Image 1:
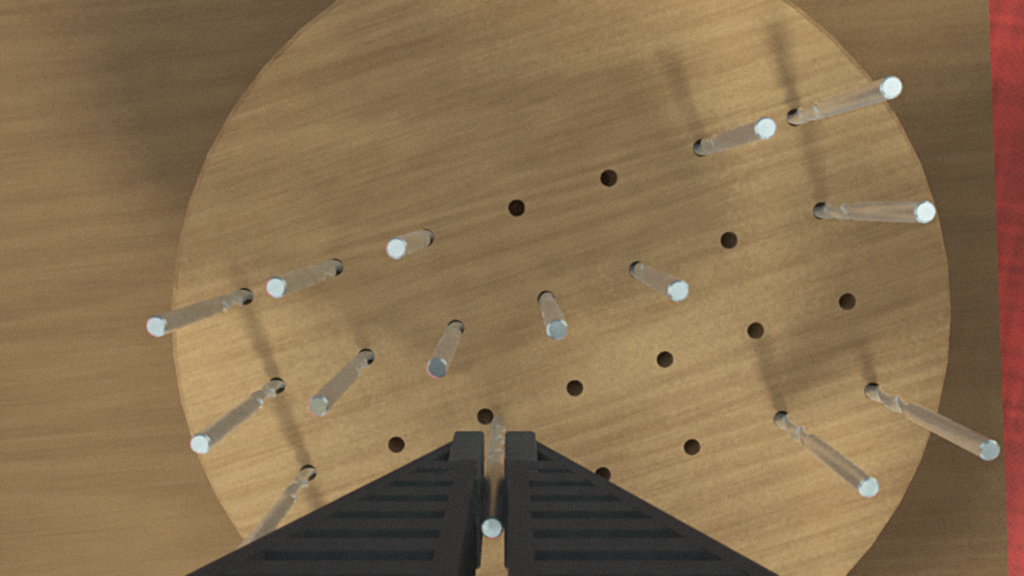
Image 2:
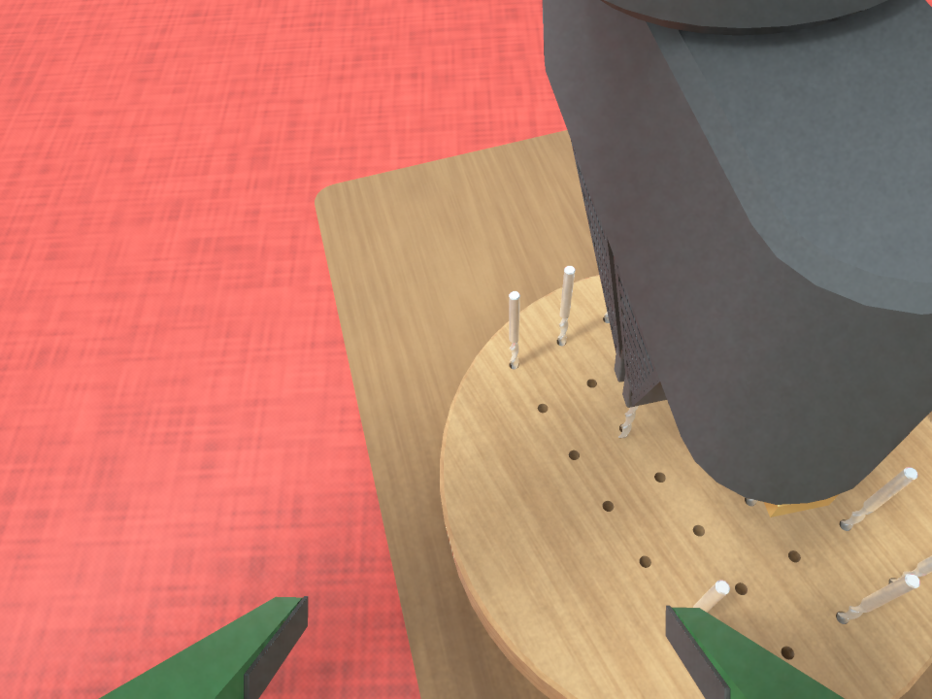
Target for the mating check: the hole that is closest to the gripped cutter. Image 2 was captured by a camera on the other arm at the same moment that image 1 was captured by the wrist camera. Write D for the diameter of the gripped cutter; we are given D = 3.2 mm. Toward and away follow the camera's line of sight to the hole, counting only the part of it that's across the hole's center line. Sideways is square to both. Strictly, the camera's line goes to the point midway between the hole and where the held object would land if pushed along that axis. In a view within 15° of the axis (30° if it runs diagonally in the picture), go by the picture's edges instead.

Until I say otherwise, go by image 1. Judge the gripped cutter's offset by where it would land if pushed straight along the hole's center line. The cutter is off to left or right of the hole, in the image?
Right

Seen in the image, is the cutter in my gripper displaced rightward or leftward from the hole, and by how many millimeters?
Rightward, 3 mm

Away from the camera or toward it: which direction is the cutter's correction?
Toward the camera.
